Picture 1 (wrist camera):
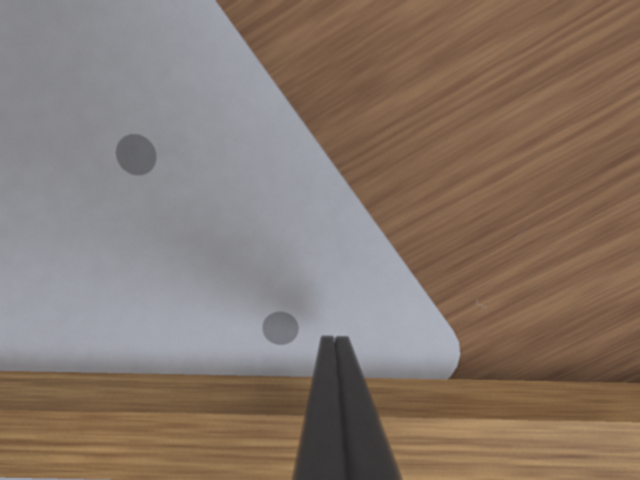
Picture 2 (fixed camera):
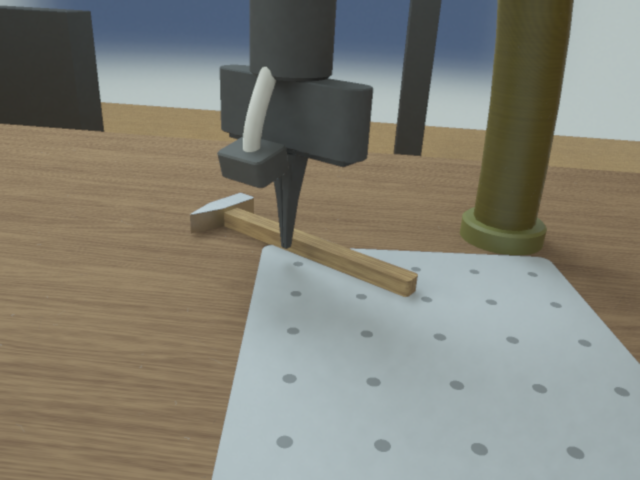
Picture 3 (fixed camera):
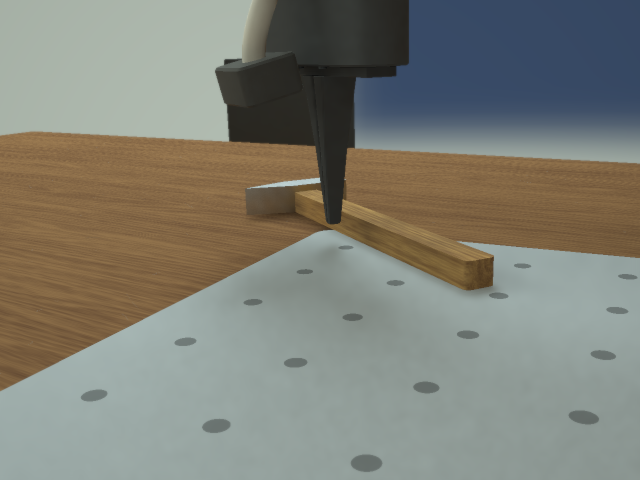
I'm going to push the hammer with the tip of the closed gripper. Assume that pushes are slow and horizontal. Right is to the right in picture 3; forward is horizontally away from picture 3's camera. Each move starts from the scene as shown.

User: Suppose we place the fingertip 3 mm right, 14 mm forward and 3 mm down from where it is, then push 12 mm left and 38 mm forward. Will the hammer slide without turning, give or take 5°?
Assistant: Yes

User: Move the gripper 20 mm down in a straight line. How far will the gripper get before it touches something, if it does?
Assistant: About 14 mm

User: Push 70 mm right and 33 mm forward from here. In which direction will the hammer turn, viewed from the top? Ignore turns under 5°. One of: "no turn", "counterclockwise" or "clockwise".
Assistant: counterclockwise

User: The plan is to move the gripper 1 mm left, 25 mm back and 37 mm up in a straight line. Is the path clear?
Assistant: Yes

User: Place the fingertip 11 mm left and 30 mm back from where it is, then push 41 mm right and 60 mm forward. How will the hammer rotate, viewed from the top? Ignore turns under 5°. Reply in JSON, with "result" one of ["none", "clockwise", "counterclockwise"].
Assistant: {"result": "counterclockwise"}

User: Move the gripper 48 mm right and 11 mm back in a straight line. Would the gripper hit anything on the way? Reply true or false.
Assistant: true
